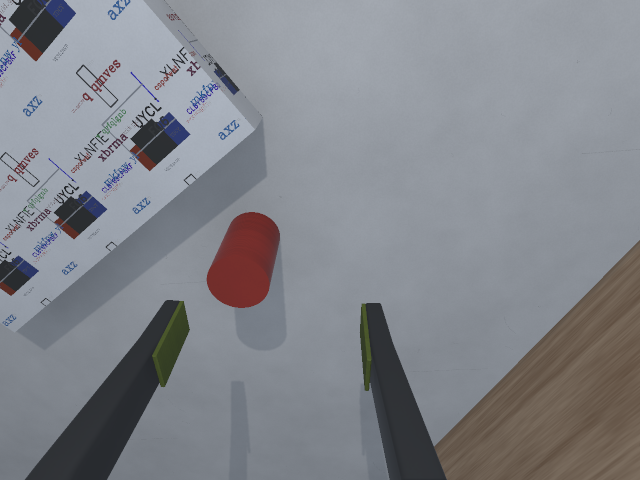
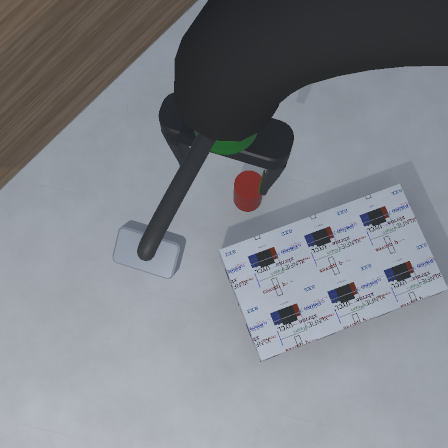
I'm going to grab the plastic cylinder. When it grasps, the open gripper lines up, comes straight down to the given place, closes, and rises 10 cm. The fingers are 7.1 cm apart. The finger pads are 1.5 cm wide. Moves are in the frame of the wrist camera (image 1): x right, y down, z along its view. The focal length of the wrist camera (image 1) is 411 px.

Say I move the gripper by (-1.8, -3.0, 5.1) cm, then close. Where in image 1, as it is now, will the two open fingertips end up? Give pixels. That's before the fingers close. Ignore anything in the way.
(185, 242) and (318, 243)

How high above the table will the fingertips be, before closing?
2.7 cm

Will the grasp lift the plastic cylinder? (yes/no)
yes

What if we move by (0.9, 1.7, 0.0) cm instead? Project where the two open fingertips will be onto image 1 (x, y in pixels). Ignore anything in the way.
(210, 356) and (383, 359)

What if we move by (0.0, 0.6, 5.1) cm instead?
(218, 308) and (350, 310)

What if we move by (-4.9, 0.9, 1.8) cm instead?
(91, 328) and (247, 331)

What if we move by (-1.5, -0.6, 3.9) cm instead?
(181, 289) and (321, 290)

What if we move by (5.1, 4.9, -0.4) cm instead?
(310, 439) and (489, 443)

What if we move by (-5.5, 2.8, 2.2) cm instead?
(83, 367) and (235, 370)

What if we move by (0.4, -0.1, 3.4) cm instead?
(217, 299) and (362, 301)
